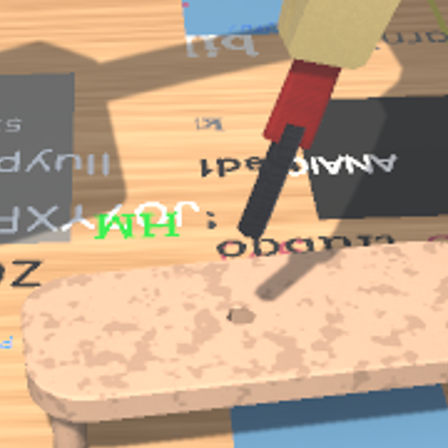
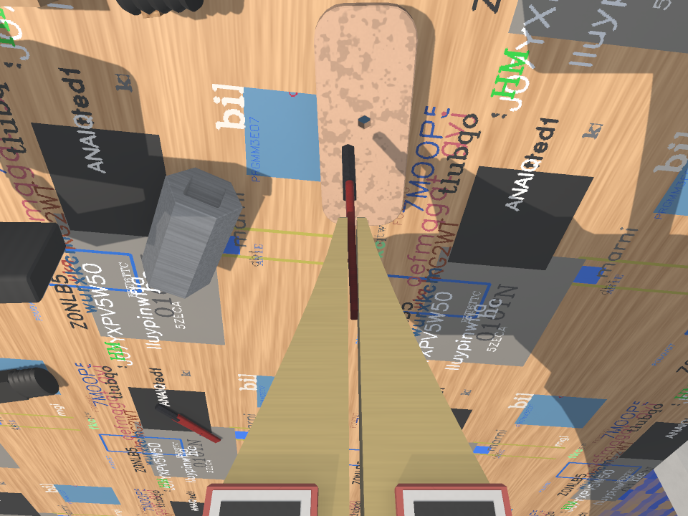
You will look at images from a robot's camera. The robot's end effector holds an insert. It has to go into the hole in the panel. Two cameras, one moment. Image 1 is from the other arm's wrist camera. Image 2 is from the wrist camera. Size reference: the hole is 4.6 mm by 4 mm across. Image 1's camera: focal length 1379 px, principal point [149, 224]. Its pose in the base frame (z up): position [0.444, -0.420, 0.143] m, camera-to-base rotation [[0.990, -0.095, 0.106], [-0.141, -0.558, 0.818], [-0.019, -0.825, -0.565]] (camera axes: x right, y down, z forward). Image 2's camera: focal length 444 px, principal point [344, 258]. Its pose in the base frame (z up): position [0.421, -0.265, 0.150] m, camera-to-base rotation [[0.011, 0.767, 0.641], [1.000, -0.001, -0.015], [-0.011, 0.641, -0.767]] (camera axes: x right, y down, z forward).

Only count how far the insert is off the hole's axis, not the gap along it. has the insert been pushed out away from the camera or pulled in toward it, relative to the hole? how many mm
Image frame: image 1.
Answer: pulled in toward the camera, 5.1 mm
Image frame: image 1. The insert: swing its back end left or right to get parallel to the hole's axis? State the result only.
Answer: Left
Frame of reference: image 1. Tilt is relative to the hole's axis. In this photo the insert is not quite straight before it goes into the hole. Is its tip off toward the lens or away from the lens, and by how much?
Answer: Toward the lens, 6°
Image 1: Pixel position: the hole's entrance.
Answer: [241, 315]
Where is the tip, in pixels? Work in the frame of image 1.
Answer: [249, 231]
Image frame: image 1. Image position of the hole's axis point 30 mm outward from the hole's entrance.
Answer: [245, 142]
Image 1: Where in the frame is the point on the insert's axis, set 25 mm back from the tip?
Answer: [314, 73]
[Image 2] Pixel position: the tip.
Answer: [347, 148]
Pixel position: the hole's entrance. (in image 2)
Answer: [364, 122]
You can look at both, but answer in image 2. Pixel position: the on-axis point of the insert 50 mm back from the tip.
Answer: [354, 310]
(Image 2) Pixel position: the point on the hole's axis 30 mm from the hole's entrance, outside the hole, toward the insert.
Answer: [367, 168]
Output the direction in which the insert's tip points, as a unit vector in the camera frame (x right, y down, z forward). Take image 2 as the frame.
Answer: [-0.02, -0.86, 0.52]
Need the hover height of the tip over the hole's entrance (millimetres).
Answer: 18.7 mm
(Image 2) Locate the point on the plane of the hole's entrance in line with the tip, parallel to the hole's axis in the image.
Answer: [348, 122]
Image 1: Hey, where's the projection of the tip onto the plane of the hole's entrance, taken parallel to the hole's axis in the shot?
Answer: [247, 337]
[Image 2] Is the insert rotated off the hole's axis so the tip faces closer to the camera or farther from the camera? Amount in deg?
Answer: Closer, 19°
